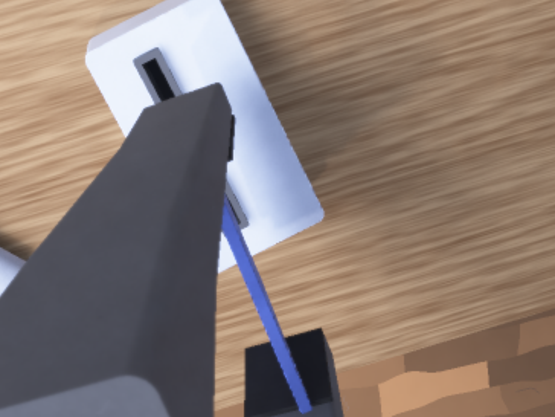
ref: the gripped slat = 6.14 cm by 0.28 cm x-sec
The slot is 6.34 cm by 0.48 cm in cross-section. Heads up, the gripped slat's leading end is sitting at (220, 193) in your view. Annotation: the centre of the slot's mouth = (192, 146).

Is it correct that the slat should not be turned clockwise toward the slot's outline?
Yes

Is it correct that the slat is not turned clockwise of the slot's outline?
No

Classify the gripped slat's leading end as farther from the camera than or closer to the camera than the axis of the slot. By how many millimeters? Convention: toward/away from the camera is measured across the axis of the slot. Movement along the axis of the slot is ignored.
Farther, 8.9 mm

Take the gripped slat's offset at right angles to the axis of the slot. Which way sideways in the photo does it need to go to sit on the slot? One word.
left

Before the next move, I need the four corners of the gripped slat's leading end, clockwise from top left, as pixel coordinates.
(176, 103), (185, 100), (261, 279), (253, 282)

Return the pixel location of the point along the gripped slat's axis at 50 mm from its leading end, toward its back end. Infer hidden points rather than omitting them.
(253, 284)

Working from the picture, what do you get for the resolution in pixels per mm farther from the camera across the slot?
2.9

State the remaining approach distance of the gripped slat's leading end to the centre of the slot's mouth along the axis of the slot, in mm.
21.4 mm

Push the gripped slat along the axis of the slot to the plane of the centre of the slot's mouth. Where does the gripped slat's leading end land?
(210, 167)

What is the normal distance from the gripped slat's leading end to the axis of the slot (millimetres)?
9.4 mm
